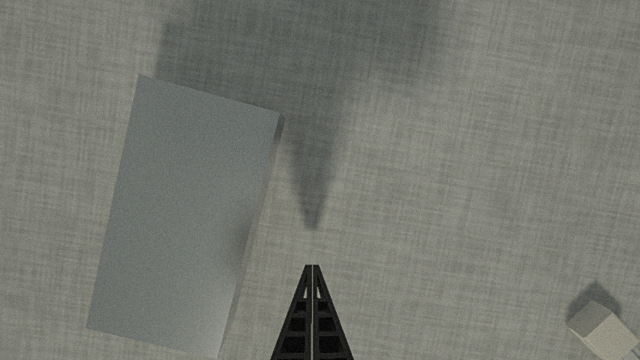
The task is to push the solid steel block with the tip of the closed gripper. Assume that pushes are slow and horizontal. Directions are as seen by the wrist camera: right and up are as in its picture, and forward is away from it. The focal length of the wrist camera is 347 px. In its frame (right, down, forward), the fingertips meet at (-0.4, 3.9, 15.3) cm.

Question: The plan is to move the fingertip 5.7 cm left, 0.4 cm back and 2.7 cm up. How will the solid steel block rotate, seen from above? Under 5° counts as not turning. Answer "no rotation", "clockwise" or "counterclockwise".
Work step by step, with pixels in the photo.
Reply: The push goes from (312, 269) to (178, 209).
In the photo, it goes mostly left.
The center of mass is at (193, 215).
The push's line passes through the center of mass.
Pushing left, through the center of mass, slides it with almost no turn.
Answer: no rotation

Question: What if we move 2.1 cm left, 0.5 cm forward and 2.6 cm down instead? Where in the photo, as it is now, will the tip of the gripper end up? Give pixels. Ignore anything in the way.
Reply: (267, 323)
